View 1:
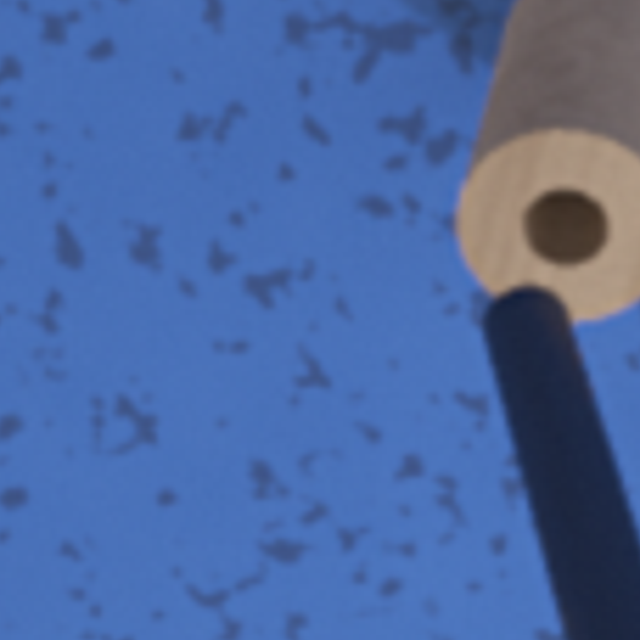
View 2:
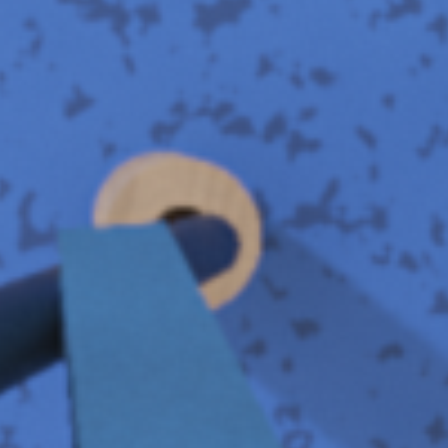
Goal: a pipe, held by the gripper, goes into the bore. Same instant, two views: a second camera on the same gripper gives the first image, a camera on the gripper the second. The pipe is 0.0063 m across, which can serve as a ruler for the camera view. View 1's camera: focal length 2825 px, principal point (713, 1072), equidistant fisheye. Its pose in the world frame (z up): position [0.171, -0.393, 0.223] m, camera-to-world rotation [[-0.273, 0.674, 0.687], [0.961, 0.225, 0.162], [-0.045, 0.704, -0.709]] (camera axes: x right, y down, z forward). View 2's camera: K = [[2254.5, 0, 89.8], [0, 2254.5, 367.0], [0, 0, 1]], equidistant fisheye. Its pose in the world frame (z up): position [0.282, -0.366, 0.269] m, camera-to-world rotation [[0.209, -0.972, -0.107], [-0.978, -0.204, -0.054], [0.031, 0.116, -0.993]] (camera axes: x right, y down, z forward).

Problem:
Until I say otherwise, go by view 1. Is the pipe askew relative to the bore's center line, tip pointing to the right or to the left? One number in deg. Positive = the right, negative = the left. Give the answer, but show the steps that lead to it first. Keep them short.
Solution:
Tip at (525, 323)
30 mm back along its center line: (594, 558)
If it were straight, that would be at (477, 561)
The difference has a component of 114.4 px to the right
At about 16.13 px/mm, that's 114.4 / 16.13 = 7.1 mm
Its tail end leans asin(7.1 / 30) = 14° that way, so its tip points to the left
Answer: -14

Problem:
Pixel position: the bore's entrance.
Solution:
(565, 227)

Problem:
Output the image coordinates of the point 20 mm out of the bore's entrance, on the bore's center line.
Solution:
(539, 361)

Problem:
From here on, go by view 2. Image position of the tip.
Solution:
(209, 245)

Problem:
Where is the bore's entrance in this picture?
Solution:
(182, 237)

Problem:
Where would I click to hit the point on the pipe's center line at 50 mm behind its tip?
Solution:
(105, 291)

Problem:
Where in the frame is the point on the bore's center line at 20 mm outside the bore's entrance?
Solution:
(197, 249)

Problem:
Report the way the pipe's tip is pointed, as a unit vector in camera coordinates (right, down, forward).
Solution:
[0.21, -0.12, 0.97]

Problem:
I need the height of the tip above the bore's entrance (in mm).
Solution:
14.8 mm

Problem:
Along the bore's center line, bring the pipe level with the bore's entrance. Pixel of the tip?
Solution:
(197, 236)

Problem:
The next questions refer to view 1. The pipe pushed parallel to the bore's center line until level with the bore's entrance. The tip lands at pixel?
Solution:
(545, 226)

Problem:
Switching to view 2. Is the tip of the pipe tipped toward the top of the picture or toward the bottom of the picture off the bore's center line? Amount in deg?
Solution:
Up, 1°
